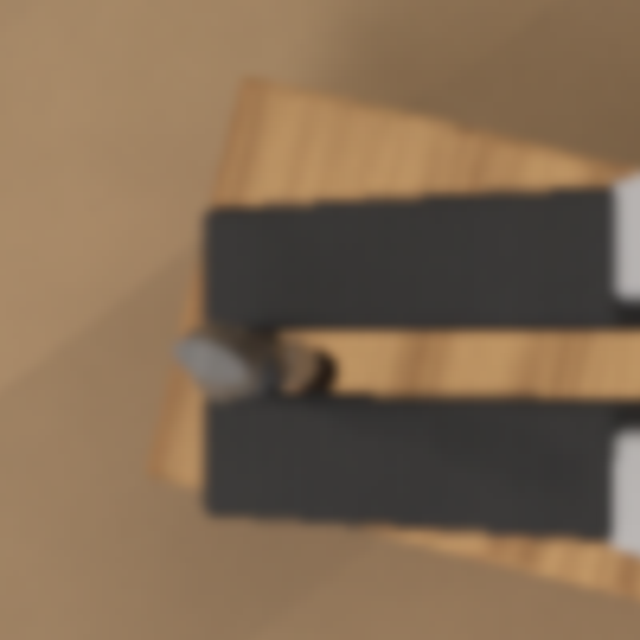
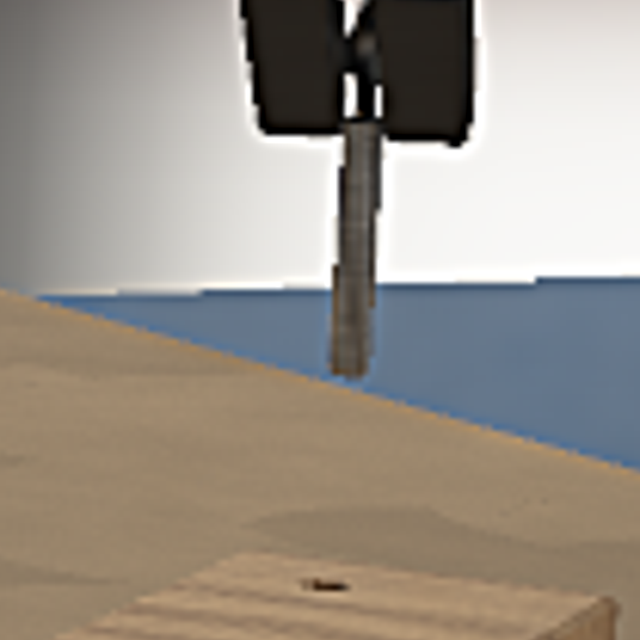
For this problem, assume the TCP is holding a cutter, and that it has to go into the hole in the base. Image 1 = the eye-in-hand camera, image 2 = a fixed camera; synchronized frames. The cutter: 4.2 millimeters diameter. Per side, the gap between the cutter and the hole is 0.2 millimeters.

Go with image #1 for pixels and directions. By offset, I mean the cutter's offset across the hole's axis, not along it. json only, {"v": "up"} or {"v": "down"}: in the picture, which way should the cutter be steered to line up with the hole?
{"v": "down"}
